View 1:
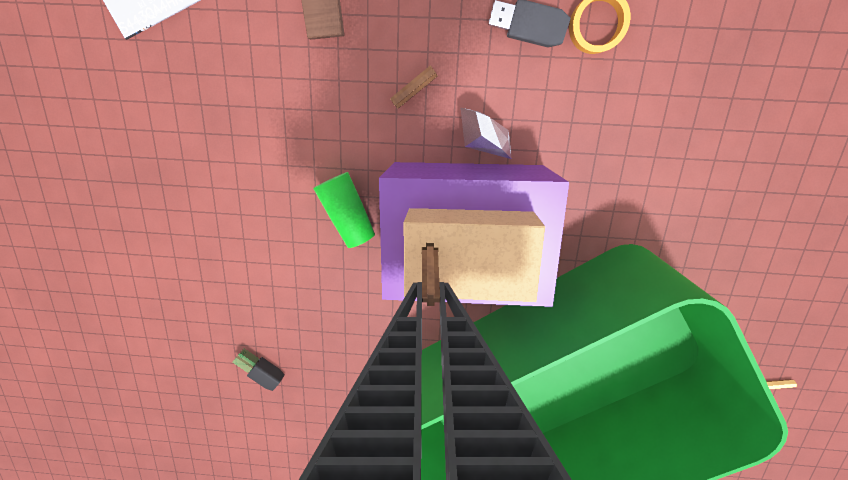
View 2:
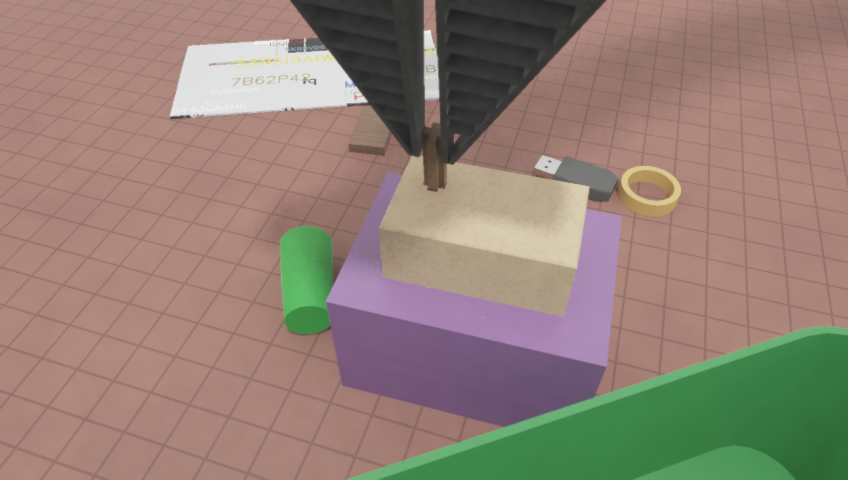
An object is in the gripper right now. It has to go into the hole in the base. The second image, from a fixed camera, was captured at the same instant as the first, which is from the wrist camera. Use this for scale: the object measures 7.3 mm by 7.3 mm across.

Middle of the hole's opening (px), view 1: [429, 250]
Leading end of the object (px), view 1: [430, 251]
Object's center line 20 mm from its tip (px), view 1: [430, 281]
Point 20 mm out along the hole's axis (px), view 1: [427, 267]
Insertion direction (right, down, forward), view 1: [0.07, -0.33, 0.94]
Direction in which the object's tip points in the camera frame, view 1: [0.00, -0.61, 0.79]
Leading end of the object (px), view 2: [435, 180]
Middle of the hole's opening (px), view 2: [434, 183]
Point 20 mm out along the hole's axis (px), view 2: [435, 137]
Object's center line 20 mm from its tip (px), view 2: [434, 150]
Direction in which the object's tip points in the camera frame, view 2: [0.03, 0.40, 0.92]
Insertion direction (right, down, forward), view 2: [0.00, 0.67, 0.74]
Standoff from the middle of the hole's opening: 1 mm
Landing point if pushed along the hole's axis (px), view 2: [435, 183]
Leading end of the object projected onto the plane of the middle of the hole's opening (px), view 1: [430, 250]

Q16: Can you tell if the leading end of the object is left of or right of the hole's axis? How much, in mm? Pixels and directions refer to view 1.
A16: 0 mm

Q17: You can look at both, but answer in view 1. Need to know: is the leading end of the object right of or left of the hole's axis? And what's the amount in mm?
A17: 0 mm

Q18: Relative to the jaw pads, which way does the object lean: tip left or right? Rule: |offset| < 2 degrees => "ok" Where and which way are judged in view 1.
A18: ok

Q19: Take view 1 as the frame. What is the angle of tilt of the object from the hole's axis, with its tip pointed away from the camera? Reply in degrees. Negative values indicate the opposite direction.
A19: -18

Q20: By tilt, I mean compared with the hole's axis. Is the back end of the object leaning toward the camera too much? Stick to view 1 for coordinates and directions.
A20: No

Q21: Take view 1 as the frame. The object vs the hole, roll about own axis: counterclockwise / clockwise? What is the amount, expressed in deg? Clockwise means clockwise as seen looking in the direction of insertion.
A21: 0 degrees

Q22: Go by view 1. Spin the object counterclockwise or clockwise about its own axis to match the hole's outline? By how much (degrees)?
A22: 0 degrees

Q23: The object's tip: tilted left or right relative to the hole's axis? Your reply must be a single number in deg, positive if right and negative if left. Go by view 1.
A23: -6

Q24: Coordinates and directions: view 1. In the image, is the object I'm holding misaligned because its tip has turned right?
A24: No
